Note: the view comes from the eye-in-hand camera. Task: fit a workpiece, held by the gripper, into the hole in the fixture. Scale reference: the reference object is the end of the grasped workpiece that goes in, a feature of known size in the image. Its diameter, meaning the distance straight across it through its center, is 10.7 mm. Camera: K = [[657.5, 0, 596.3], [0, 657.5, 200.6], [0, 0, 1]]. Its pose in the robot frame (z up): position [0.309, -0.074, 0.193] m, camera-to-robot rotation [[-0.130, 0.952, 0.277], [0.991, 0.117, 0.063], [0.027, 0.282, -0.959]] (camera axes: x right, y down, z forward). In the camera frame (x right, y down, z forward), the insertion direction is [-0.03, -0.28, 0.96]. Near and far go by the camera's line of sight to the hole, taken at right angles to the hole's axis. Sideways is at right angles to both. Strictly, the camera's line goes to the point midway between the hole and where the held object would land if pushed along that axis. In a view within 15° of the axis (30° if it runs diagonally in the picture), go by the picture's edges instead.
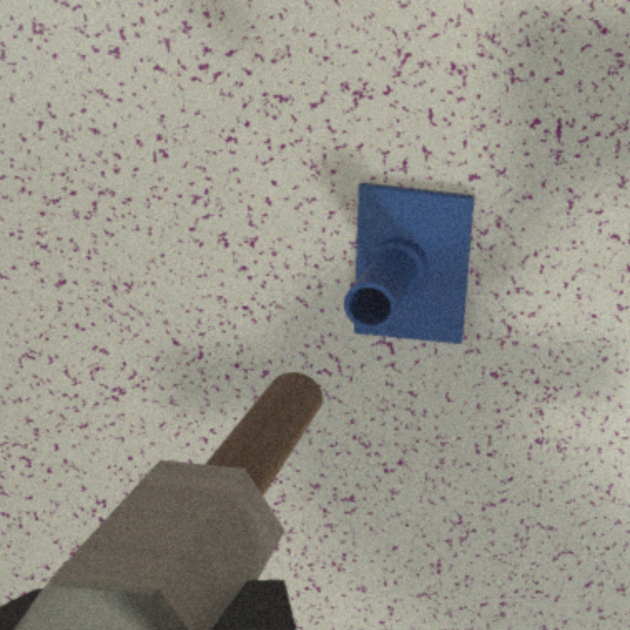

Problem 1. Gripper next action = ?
Shift the workpiece 2.0 mm to the right. Then push it straight in.
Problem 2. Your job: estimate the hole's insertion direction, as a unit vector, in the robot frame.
[0.00, 0.00, -1.00]
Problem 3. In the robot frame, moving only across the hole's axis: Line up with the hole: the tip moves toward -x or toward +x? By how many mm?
0.7 mm +x
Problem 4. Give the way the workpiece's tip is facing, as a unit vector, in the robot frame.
[0.00, 0.00, -1.00]
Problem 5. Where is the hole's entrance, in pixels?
(370, 306)
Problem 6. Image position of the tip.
(295, 395)
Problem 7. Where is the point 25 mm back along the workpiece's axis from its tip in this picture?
(232, 482)
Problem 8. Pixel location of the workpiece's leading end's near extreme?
(309, 376)
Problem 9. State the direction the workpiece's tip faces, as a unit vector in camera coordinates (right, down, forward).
[-0.03, -0.28, 0.96]
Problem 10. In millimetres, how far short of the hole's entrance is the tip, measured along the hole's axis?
42.8 mm
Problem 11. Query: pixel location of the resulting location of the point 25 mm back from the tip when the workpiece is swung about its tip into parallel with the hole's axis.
(232, 482)
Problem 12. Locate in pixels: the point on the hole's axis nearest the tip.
(305, 399)
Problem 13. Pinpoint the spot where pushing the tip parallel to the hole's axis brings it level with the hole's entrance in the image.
(362, 303)
